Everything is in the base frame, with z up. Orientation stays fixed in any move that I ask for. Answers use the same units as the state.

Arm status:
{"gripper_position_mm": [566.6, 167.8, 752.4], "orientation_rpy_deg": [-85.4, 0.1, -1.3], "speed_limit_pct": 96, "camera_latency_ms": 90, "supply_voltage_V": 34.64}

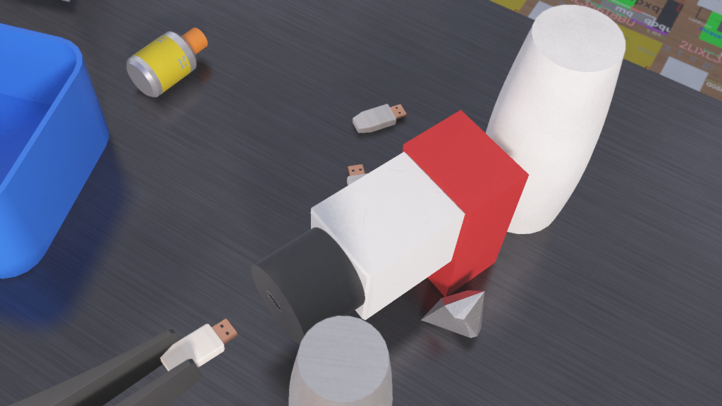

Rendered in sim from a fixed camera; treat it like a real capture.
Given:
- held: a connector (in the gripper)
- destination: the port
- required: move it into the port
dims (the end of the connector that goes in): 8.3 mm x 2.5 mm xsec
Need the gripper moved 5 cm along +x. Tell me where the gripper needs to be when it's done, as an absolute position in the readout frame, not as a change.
[616.6, 167.8, 752.4]
